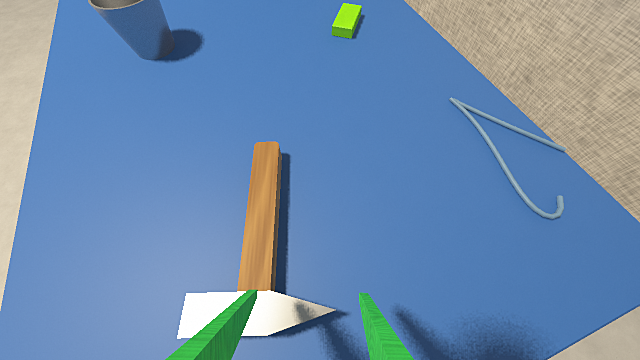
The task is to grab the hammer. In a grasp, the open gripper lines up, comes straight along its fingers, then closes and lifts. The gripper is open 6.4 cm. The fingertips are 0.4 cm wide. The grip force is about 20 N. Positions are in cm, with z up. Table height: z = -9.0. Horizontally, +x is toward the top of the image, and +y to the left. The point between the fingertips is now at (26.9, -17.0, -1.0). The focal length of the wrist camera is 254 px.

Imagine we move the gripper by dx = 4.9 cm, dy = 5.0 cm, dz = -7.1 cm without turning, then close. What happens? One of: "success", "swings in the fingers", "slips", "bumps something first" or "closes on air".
swings in the fingers

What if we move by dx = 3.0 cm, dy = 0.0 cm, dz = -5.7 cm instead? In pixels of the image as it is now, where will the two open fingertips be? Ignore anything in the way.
(276, 261) and (348, 263)

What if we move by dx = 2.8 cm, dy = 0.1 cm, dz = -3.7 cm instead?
(271, 259) and (349, 261)

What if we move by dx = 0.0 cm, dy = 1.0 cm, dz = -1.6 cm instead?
(249, 294) and (342, 297)

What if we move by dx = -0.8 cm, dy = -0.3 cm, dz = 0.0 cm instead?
(261, 306) and (365, 309)
